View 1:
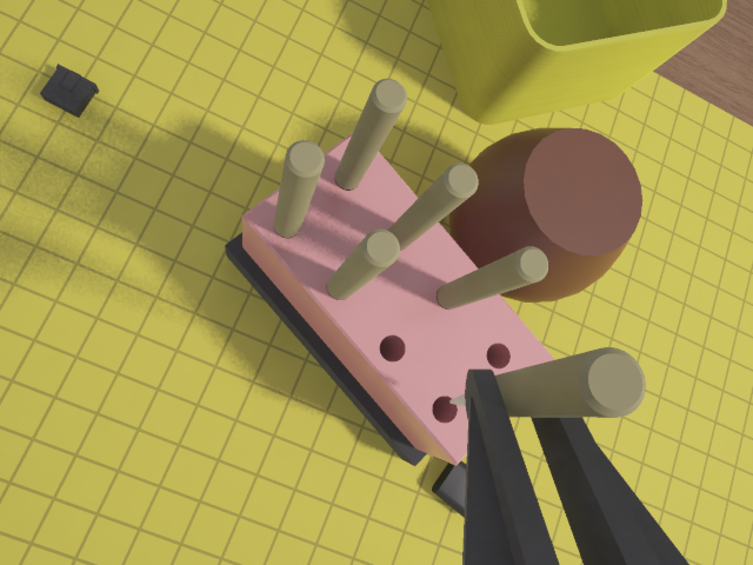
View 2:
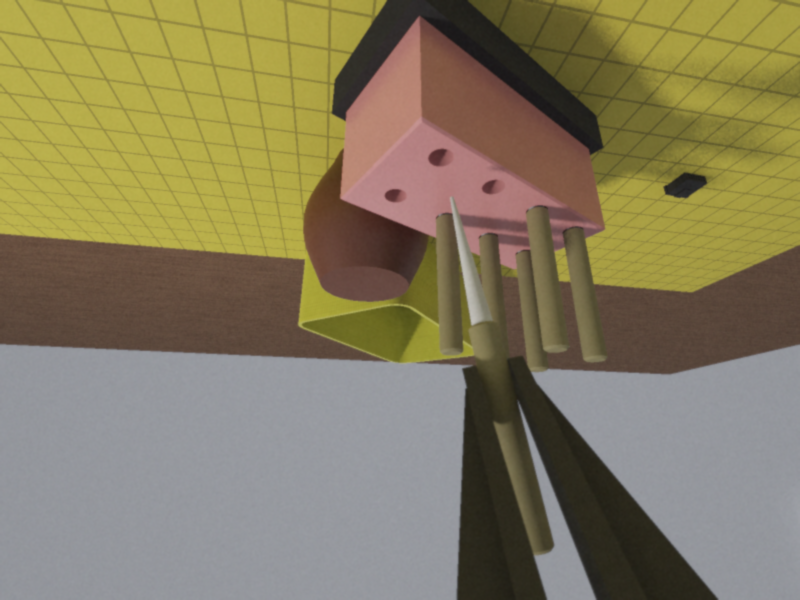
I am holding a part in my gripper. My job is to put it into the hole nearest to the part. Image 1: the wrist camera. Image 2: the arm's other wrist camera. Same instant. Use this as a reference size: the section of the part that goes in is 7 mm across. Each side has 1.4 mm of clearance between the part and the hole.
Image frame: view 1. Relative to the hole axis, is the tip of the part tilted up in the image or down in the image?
down
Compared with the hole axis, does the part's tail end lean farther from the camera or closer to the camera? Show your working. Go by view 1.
Tip at (451, 401)
50 mm back along its center line: (491, 396)
If it were straight, that would be at (521, 410)
The difference has a component of 30.4 px closer to the camera
At about 3.7 px/mm, that's 30.4 / 3.7 = 8.2 mm
Its tail end leans asin(8.2 / 50) = 9° that way, so its tip points farther from the camera
Answer: closer
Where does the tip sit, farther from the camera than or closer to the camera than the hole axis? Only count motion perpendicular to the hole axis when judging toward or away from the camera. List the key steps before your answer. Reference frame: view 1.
View 1: tip at (451, 401), hole at (444, 409)
View 2: tip at (451, 197), hole at (441, 157)
Let g be the gap along the axis, d the offset away from view 1's camera, and s the offset downward in view 1
s ≈ -3.0 mm
In view 1 it looks 2.0 mm out along the axis: 0.34 g + 0.94 d + 0.02 s = 2.0
In view 2 it looks 14.1 mm out along the axis: 0.76 g - 0.04 d - 0.65 s = 14.1
Solving: g = 15.8 mm, d = -3.5 mm
Answer: closer
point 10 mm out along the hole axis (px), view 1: (454, 411)
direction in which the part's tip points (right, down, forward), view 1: [-0.07, 0.23, 0.97]
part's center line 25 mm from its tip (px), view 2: (466, 258)
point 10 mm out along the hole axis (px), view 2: (441, 179)
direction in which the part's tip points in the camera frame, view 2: [-0.16, -0.93, 0.33]
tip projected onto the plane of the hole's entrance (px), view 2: (450, 163)
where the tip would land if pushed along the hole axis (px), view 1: (436, 399)
